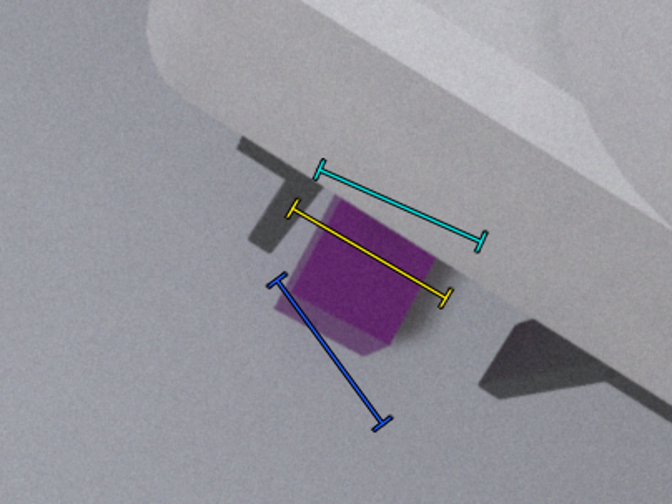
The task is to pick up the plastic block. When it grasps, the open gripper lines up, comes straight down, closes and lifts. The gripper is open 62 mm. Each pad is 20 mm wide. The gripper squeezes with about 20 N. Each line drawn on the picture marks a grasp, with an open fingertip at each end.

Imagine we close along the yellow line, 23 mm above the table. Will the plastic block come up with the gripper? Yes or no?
Yes
